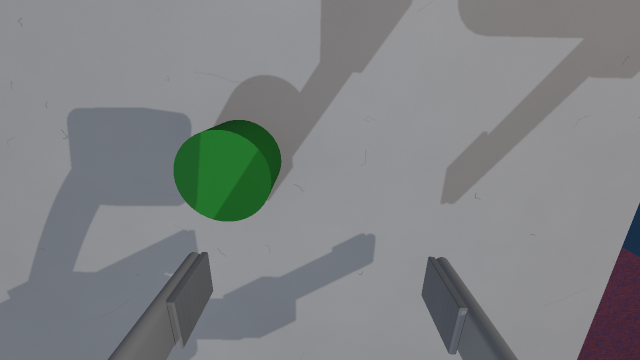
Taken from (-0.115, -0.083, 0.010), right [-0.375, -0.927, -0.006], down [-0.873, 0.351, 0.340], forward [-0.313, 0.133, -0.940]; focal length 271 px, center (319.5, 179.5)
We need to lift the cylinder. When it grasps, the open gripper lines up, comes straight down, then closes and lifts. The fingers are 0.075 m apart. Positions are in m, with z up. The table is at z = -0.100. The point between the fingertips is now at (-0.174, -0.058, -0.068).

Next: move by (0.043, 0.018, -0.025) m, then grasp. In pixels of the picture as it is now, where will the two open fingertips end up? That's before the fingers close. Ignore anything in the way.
(141, 160) and (330, 164)

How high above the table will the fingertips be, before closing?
0.007 m

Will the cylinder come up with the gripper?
Yes.

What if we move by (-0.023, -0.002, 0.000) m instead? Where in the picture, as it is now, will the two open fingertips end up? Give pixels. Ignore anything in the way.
(246, 317) and (444, 321)
